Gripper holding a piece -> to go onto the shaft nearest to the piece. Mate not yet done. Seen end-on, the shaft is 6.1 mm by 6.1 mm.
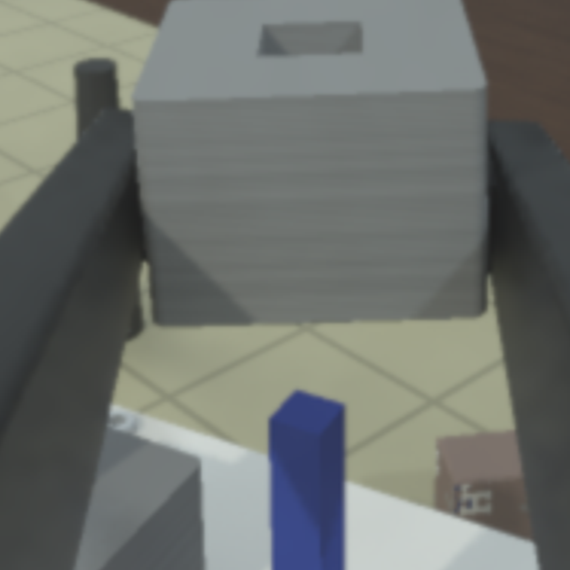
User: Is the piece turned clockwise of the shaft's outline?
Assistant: No.
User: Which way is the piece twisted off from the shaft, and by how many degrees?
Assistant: Counterclockwise, 27°
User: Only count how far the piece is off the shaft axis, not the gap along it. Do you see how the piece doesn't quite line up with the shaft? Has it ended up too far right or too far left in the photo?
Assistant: It's ended up too far right.
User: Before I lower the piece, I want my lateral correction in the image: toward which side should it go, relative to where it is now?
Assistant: The left.
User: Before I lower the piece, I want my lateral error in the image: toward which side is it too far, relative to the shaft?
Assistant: The right.
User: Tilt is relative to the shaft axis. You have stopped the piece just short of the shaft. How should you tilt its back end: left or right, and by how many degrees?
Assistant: Right, 2°
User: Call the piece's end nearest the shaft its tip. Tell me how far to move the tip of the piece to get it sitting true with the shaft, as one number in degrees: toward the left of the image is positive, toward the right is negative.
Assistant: 2°
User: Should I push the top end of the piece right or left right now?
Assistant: Right
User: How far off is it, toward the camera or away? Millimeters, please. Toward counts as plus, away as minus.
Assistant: +7.1 mm
